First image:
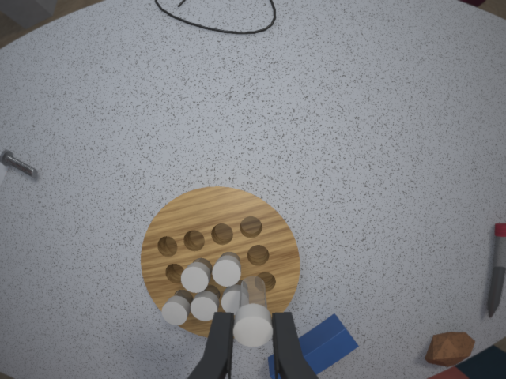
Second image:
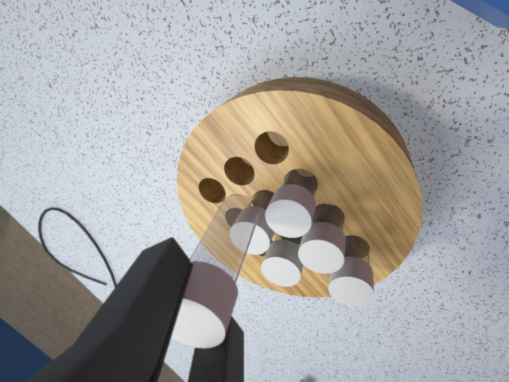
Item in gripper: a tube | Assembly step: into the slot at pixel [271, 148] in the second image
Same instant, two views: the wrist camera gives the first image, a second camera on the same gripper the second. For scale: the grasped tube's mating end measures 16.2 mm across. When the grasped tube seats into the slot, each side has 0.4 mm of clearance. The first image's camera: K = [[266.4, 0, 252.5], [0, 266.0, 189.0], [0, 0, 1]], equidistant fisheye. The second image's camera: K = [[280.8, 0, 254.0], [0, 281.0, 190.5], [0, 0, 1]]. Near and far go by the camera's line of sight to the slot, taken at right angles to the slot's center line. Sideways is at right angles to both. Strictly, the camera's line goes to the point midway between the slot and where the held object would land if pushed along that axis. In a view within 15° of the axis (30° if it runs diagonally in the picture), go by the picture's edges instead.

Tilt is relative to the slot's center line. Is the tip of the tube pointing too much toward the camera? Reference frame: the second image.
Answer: No
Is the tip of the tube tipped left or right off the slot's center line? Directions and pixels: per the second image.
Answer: Left
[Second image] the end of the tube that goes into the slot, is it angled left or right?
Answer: left
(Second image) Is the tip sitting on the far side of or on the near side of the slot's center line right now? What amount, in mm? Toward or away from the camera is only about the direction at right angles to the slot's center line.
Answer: 13.3 mm to the far side
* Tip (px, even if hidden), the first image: (253, 285)
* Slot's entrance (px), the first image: (265, 282)
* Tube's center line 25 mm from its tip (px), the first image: (253, 304)
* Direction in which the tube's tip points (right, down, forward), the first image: [0.00, -0.10, 0.99]
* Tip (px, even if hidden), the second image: (240, 209)
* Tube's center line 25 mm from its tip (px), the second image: (221, 250)
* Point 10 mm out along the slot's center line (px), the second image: (265, 157)
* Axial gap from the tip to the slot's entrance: 33.9 mm
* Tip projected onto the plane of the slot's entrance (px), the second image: (264, 171)
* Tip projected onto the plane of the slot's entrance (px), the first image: (252, 271)
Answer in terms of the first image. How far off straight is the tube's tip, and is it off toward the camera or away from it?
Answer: 6°, toward the camera
